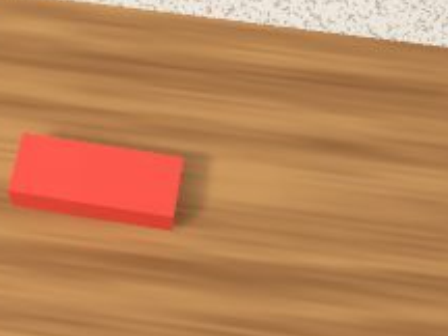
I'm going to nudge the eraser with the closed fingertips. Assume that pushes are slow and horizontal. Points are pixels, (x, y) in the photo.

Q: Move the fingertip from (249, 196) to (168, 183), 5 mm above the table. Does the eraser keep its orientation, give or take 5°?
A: Yes
